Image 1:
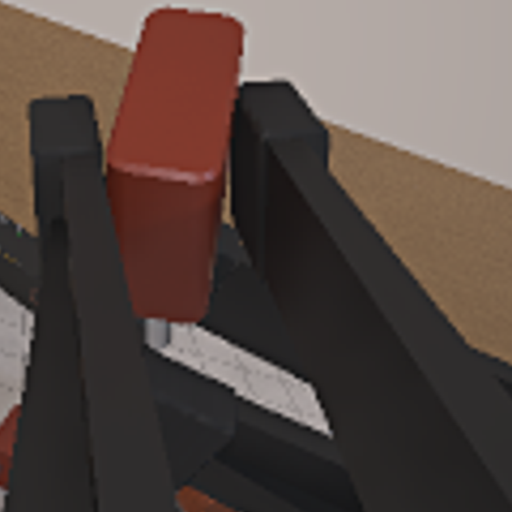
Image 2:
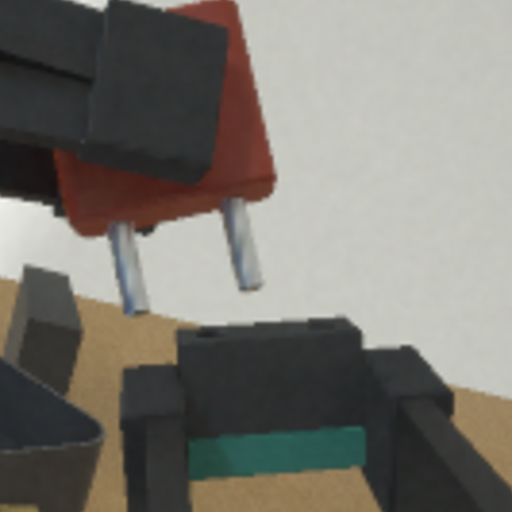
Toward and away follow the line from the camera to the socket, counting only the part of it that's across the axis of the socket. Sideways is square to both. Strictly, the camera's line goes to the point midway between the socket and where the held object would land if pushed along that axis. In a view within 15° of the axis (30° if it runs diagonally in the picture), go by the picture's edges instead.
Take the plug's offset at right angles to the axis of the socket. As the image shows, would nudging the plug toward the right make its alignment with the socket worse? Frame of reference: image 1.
Yes
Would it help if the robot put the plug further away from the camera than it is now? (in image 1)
Yes
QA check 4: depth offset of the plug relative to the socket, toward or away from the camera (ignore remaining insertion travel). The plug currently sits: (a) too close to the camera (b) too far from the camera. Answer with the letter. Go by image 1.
a
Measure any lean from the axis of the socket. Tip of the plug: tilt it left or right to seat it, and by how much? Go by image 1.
Left by 15°
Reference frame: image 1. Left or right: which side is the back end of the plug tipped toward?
Left
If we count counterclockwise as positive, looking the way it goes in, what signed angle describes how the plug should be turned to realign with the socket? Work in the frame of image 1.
3°
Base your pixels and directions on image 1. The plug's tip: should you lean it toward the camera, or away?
toward
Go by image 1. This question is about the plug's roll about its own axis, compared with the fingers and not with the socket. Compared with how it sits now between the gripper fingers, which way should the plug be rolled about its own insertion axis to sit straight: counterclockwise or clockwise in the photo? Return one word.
counterclockwise
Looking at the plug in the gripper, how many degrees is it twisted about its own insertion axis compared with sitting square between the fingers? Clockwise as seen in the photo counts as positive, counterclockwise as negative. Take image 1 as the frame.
18°
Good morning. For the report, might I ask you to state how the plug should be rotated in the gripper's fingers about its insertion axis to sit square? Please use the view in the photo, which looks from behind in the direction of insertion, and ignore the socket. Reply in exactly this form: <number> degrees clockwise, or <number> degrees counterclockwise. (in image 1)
18 degrees counterclockwise
